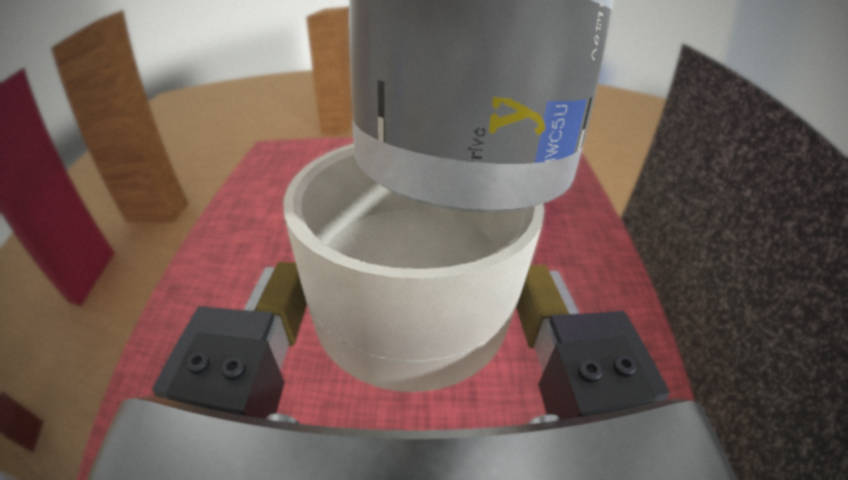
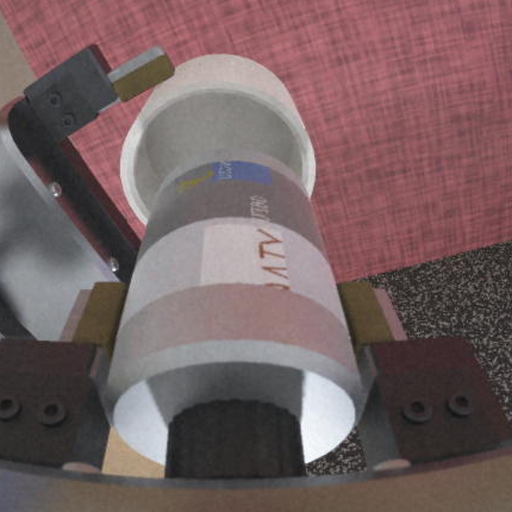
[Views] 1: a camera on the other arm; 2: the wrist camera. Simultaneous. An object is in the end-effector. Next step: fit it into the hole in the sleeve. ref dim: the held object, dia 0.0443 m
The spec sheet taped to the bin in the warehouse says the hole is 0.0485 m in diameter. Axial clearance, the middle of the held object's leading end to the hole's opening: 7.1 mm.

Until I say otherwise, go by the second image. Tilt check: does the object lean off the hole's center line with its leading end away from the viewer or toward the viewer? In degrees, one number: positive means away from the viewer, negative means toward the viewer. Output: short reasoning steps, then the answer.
If it were straight, the object would be seen about 33° from end-on
It's seen about 33° from end-on
Its back end leans 33 - 33 = 0°
Final answer: 0

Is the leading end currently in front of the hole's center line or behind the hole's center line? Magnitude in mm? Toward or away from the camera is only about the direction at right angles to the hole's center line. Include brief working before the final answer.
The second image: leading end at [232, 218], hole at [217, 176]
The first image: leading end at [464, 157], hole at [414, 185]
Let g be the gap along the axis, d the offset away from the second image's camera, and s the offset to the right in the second image
s ≈ 4.4 mm
In the second image it looks 11.2 mm out along the axis: 0.46 g + 0.89 d - 0.04 s = 11.2
In the first image it looks 6.1 mm out along the axis: 0.87 g - 0.22 d + 0.45 s = 6.1
Solving: g = 7.0 mm, d = 9.1 mm
Final answer: 9.1 mm behind

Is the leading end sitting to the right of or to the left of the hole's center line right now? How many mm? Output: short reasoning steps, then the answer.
Leading end at [232, 218], hole at [217, 176]
Gap along the axis ≈ 7.1 mm
Pushed straight in, it lands at [232, 204]
Its miss has a component of 15.3 px to the right
Scale that way ≈ 3.5 px/mm
Offset = 15.3 / 3.5 = 4.4 mm
Final answer: 4.4 mm right
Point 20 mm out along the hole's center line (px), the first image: [417, 93]
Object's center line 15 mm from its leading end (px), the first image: [472, 86]
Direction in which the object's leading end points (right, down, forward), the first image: [-0.04, 0.78, 0.63]
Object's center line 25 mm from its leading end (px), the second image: [232, 277]
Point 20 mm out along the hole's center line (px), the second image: [215, 215]
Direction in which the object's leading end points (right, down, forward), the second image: [-0.03, -0.63, 0.78]
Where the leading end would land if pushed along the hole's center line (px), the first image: [461, 187]
